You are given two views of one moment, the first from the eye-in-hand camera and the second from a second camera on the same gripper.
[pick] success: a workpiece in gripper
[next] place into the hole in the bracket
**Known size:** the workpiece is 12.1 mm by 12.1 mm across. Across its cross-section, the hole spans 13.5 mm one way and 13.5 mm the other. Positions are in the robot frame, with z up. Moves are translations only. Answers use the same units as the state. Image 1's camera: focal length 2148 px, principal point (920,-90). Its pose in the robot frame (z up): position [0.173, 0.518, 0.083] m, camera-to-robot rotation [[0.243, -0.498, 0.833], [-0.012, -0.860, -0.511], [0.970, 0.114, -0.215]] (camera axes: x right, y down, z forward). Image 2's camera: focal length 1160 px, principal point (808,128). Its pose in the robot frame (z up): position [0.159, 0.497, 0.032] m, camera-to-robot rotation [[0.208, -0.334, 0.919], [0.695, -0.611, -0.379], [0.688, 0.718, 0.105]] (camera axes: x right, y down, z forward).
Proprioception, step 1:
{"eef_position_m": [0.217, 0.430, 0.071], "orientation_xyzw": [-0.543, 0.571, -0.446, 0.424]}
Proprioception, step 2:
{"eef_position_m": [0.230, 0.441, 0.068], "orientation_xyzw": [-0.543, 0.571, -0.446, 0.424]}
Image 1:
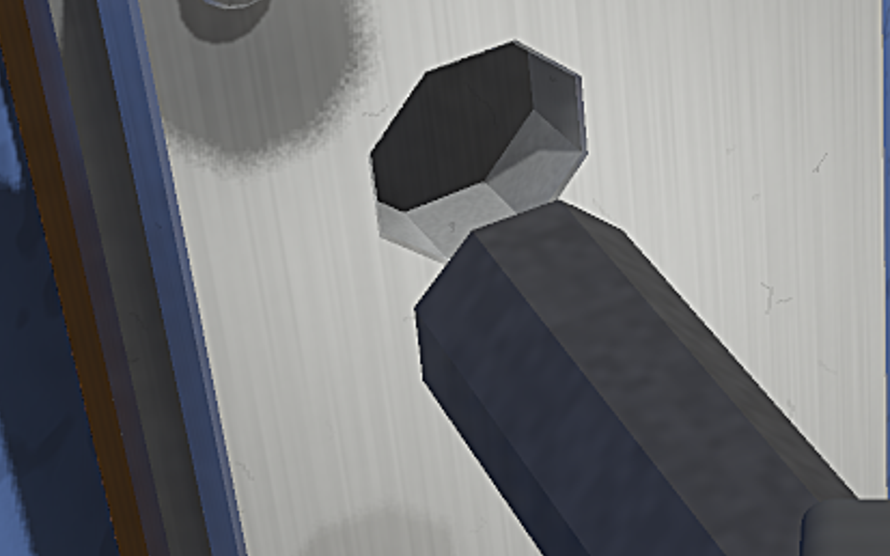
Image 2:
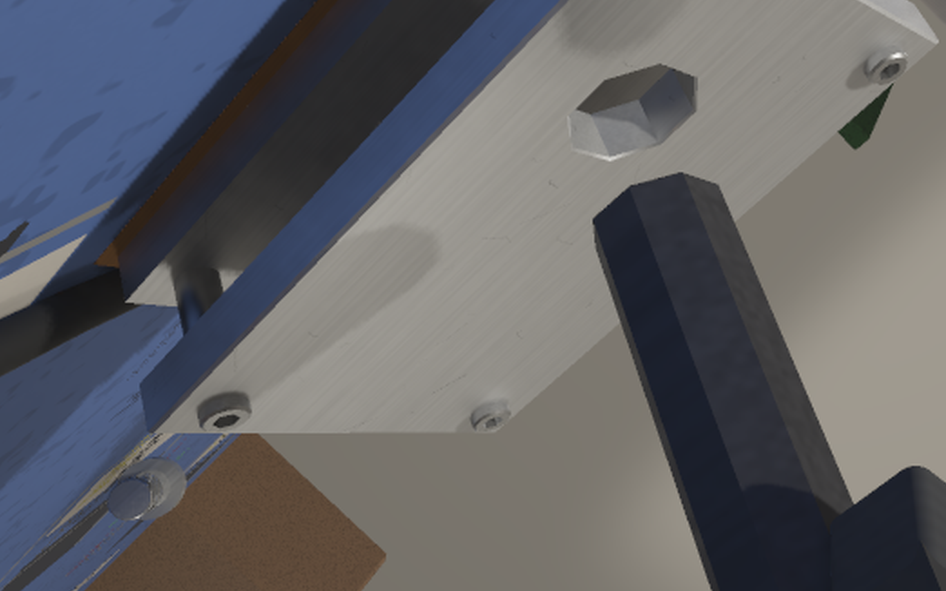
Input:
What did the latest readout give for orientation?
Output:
[-0.543, 0.571, -0.446, 0.424]
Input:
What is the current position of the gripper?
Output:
[0.230, 0.441, 0.068]
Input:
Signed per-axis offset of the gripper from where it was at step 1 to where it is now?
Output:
[0.013, 0.011, -0.003]
